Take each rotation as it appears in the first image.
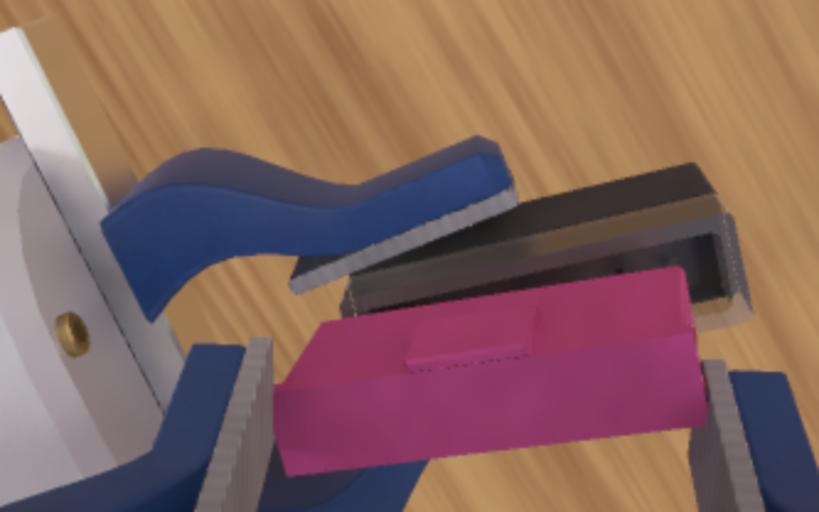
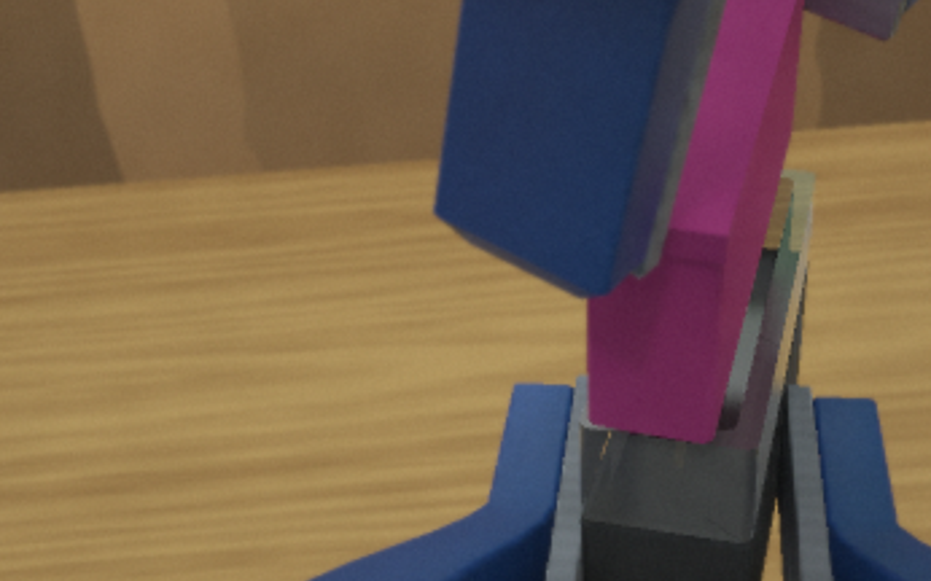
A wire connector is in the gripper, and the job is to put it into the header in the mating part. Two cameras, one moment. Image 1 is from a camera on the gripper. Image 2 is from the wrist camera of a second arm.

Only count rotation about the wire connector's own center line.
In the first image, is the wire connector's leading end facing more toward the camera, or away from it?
away

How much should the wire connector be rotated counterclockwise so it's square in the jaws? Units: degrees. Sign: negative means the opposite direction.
-15
